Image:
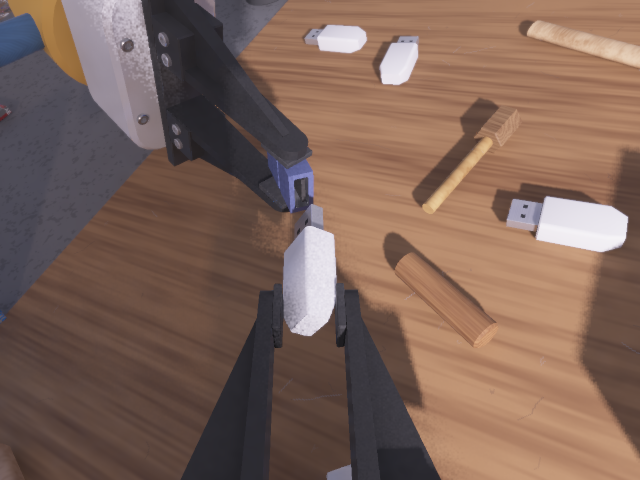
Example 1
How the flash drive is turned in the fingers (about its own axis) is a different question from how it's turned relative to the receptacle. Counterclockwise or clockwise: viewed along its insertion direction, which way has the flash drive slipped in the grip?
It has slipped clockwise in the grip.

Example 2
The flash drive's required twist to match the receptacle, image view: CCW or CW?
CCW

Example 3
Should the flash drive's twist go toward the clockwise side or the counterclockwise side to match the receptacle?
counterclockwise

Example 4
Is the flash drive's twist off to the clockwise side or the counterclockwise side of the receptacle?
clockwise

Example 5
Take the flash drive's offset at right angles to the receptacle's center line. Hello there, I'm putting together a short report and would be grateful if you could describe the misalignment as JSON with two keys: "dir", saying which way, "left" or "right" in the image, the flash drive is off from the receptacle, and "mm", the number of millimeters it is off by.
{"dir": "left", "mm": 1.6}

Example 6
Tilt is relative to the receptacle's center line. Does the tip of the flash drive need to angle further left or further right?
Further left

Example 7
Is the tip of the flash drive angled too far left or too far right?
Too far right

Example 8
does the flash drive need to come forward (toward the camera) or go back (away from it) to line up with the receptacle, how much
forward, 3.7 mm
